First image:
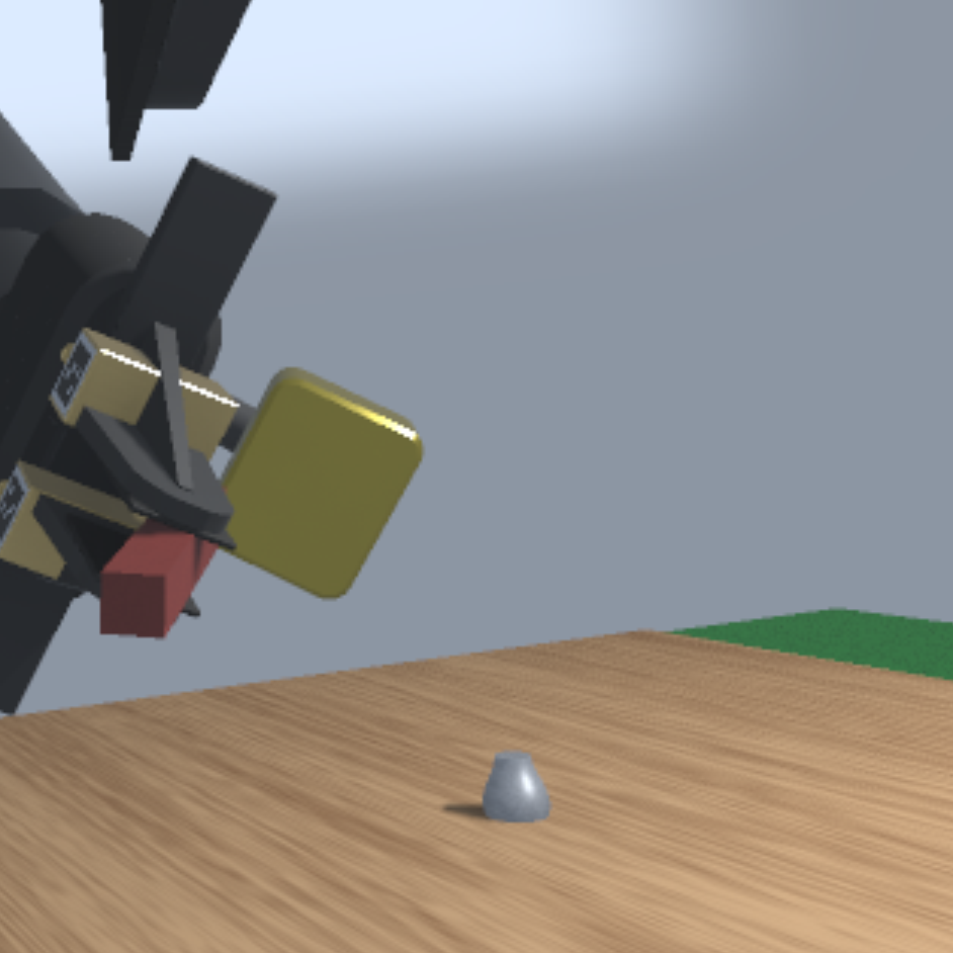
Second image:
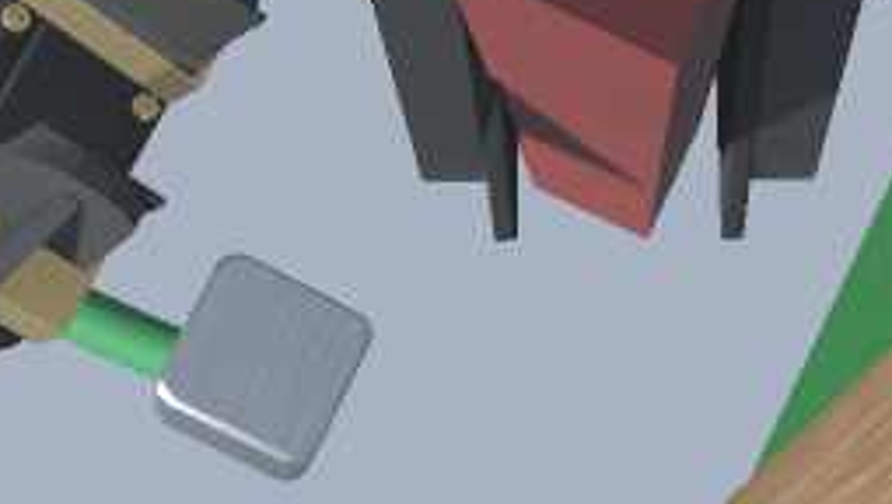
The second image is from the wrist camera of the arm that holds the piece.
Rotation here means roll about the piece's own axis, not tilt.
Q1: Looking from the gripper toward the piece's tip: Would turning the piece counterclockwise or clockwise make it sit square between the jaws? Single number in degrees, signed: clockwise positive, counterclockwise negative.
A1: -25
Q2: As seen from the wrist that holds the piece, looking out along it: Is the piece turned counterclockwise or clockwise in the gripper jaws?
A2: clockwise
